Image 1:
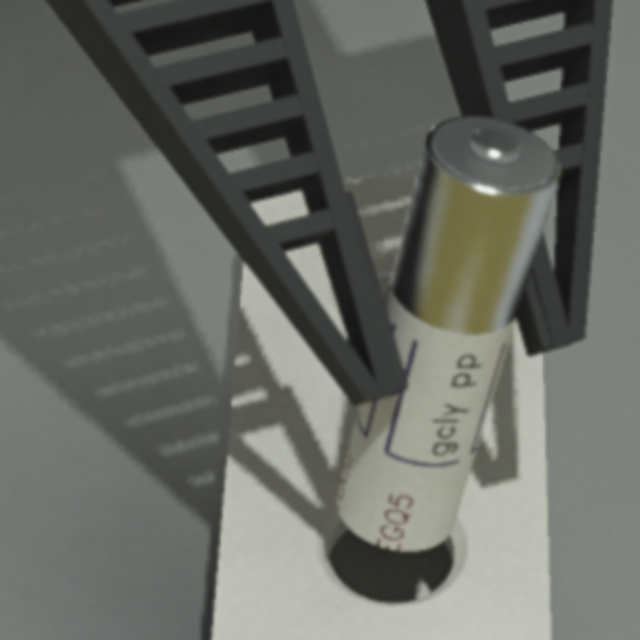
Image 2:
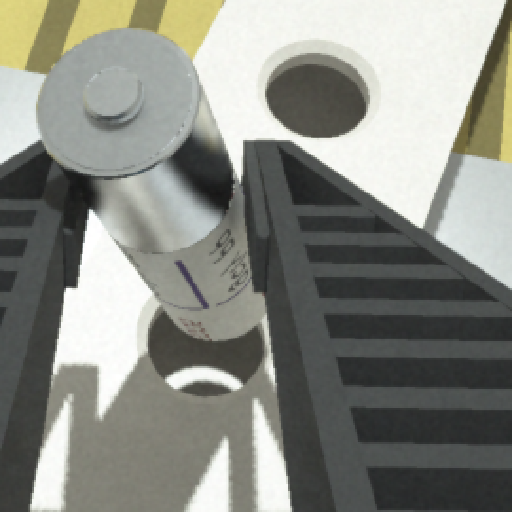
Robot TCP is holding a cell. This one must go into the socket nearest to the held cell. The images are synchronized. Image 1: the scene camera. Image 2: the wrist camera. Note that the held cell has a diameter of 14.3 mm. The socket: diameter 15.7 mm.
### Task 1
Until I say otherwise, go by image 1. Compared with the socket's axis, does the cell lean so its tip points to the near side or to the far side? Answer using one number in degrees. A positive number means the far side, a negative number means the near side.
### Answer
-11
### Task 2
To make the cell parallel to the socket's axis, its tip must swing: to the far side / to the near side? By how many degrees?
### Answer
11 degrees to the far side
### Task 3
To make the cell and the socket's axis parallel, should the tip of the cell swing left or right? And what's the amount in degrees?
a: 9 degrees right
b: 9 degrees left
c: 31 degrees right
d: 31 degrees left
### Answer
a
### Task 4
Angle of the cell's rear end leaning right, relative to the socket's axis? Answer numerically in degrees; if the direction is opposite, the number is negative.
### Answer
9
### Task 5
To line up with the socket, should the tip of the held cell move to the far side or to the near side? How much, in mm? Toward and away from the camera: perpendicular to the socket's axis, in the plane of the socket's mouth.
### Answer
3 mm to the far side
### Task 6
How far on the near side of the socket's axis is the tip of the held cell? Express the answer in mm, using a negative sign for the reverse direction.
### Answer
3
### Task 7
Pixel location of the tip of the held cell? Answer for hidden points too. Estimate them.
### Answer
(394, 511)
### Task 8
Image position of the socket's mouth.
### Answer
(392, 544)
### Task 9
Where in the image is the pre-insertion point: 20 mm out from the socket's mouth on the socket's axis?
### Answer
(398, 439)
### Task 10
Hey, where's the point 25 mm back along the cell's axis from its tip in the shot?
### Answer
(440, 344)
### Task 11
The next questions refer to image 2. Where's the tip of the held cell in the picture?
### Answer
(218, 286)
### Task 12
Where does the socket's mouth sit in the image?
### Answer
(206, 335)
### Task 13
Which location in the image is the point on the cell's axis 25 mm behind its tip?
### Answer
(177, 211)
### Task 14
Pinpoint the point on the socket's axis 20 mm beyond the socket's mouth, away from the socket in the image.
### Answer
(213, 270)
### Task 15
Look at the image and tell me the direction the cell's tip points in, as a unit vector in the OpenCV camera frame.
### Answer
[0.21, 0.39, 0.90]
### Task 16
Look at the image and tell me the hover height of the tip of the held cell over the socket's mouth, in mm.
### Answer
10
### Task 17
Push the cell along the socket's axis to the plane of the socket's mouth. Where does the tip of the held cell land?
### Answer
(214, 317)
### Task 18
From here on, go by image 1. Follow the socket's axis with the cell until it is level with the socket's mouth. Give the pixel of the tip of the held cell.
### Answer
(391, 562)
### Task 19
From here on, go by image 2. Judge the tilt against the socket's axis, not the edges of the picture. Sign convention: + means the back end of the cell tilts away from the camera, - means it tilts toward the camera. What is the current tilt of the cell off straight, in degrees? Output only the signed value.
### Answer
-8
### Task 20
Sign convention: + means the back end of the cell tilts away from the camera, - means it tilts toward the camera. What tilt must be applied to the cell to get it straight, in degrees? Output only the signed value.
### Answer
+8
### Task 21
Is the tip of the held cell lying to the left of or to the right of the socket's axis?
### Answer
right
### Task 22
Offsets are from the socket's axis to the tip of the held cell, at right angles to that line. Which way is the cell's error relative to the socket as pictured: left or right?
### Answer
Right
